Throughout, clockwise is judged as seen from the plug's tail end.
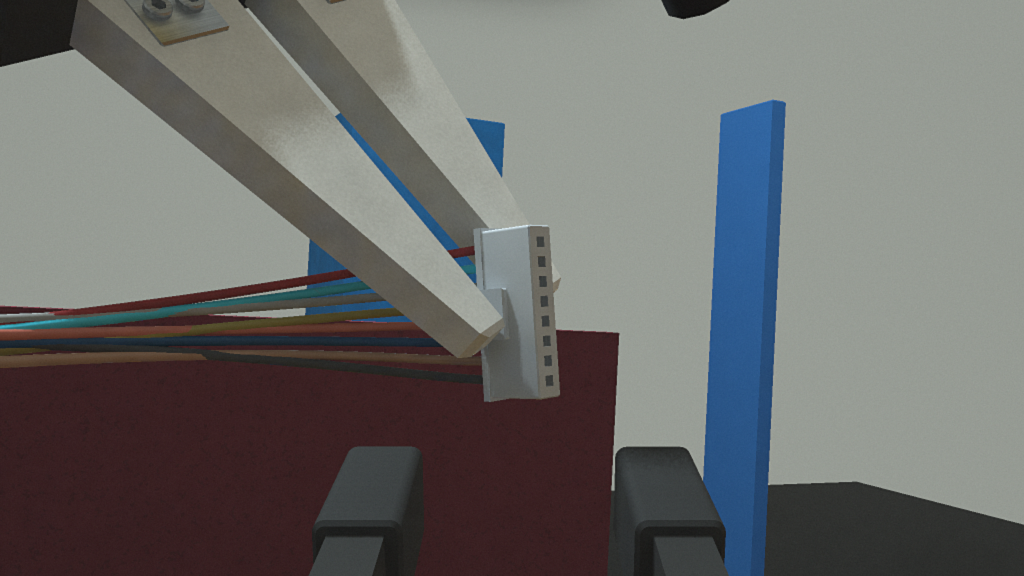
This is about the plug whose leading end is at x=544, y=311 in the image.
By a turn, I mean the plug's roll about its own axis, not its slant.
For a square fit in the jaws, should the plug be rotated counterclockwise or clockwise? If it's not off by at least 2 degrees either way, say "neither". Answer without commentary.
clockwise
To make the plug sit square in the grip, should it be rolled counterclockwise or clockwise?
clockwise
